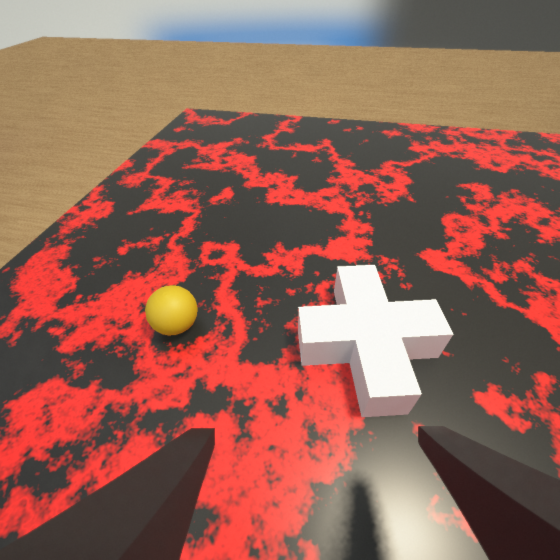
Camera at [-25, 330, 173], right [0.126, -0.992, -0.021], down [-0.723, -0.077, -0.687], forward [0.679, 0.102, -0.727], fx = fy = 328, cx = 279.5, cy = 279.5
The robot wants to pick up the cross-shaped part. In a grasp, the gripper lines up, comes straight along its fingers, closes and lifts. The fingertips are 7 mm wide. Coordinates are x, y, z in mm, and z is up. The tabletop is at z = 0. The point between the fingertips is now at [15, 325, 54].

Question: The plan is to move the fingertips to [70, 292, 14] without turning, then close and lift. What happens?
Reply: It's held firmly, and lifts cleanly.
